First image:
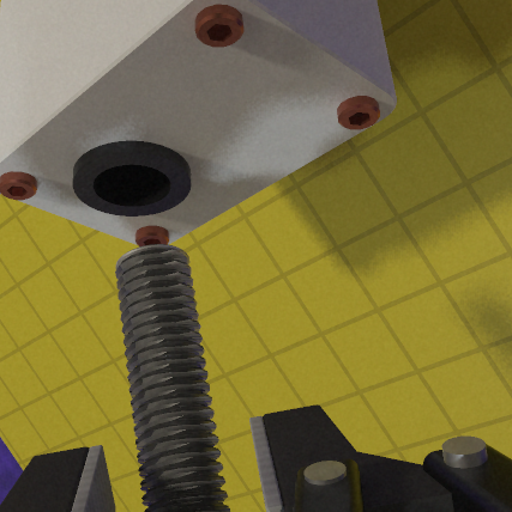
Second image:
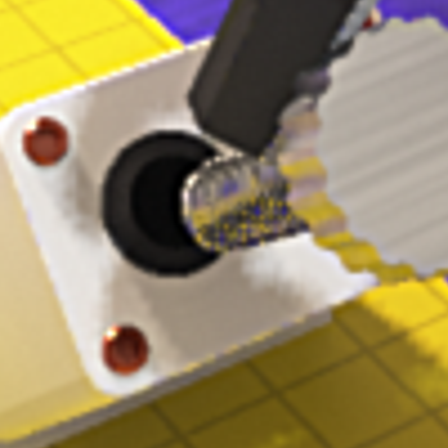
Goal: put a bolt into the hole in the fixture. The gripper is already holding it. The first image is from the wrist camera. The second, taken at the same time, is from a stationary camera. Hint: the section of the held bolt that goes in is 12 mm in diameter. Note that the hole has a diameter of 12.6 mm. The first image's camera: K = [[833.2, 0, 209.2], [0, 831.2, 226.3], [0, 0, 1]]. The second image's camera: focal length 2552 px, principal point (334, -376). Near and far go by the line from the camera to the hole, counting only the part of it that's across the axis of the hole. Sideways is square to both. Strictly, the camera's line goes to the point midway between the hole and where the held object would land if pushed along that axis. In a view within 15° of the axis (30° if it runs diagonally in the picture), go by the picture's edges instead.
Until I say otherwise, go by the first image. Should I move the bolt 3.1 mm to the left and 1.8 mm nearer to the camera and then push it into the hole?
Not yet. Swing the bolt's back end 6 deg to the left, pivoting on its tip. Then make that move, and push it straight in.
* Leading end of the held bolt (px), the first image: (152, 261)
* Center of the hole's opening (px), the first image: (132, 186)
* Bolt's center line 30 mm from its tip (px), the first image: (178, 449)
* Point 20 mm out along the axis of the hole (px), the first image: (132, 297)
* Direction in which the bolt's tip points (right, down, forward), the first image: [-0.16, -0.86, 0.49]
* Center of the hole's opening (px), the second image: (174, 201)
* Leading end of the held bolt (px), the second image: (223, 206)
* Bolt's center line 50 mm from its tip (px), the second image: (424, 145)
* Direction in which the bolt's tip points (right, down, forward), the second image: [-0.48, 0.32, 0.81]
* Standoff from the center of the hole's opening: 12.9 mm
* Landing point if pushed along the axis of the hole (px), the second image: (188, 225)
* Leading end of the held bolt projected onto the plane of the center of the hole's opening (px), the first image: (151, 192)
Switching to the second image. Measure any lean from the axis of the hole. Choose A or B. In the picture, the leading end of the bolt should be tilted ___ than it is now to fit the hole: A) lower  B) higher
A
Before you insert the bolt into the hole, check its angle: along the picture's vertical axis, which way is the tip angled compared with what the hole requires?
Up
